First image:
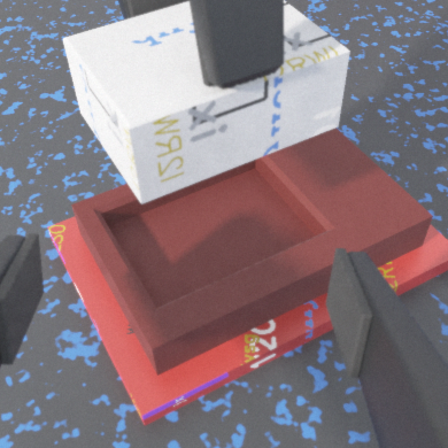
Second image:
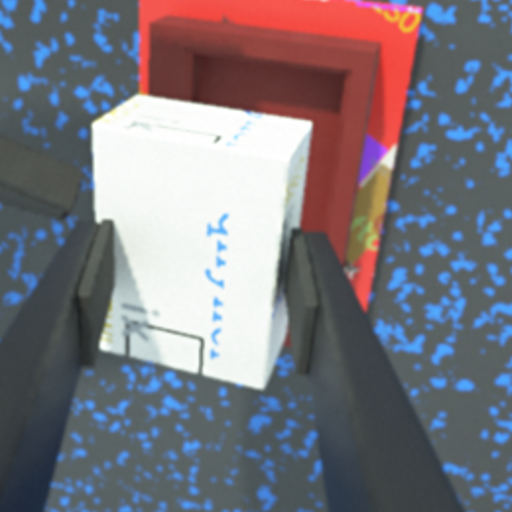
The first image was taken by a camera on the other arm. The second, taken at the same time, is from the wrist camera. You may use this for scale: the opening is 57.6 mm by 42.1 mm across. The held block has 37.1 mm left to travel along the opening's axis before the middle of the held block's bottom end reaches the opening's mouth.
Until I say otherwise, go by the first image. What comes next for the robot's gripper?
It's lined up and straight, so push it straight in.
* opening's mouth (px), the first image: (211, 218)
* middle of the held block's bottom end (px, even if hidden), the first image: (206, 121)
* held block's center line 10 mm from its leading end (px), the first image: (205, 89)
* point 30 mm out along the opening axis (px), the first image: (207, 142)
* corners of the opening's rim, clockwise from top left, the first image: (99, 210), (255, 149), (327, 227), (156, 304)
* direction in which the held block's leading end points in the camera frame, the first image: [0.03, 0.65, 0.76]
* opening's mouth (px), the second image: (257, 166)
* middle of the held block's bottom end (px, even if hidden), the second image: (216, 220)
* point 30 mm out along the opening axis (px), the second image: (225, 208)
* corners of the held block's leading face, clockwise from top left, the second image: (141, 97), (309, 124), (284, 331), (141, 299)
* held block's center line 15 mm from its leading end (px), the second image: (194, 249)
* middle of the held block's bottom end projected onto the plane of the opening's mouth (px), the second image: (256, 166)
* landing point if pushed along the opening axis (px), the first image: (211, 218)
